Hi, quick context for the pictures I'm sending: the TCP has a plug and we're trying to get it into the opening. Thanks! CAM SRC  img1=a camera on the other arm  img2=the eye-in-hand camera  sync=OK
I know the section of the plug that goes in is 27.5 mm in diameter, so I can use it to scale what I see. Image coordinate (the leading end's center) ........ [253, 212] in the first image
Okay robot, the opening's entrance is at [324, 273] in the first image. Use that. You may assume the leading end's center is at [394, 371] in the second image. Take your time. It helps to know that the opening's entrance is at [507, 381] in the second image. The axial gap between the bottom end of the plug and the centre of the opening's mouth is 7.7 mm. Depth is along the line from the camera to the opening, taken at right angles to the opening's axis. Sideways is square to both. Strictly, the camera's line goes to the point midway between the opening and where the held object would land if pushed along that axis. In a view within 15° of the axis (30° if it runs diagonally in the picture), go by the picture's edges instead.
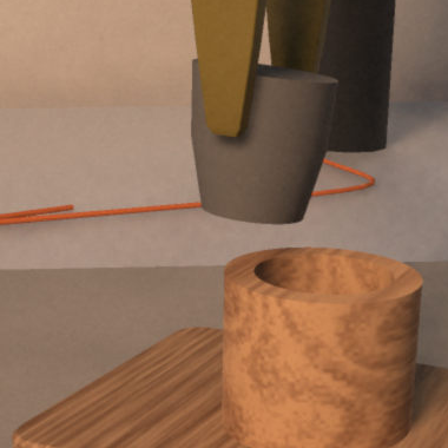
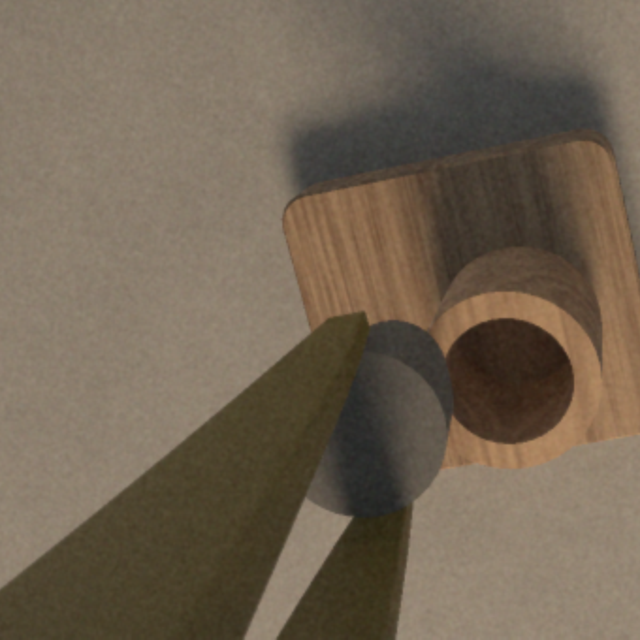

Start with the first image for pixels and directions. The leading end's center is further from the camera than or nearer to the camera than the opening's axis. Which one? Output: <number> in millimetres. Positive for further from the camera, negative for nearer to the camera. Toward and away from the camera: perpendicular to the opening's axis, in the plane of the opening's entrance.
16.9
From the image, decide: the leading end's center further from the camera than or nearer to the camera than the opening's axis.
Further
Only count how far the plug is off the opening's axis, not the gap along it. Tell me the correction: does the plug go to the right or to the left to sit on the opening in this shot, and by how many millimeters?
To the right, 15.0 millimeters
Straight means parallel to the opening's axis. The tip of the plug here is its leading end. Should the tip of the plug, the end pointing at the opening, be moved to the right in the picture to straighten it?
Yes
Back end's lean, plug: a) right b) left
a
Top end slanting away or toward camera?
away
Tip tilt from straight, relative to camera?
2° toward the camera.
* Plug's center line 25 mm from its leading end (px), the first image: [264, 92]
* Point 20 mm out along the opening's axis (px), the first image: [329, 175]
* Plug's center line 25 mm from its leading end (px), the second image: [366, 423]
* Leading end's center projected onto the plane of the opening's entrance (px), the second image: [402, 355]
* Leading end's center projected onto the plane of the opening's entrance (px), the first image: [252, 247]
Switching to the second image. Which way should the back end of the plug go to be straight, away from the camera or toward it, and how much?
Away from the camera, 4 degrees.
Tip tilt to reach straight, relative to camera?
4° toward the camera.
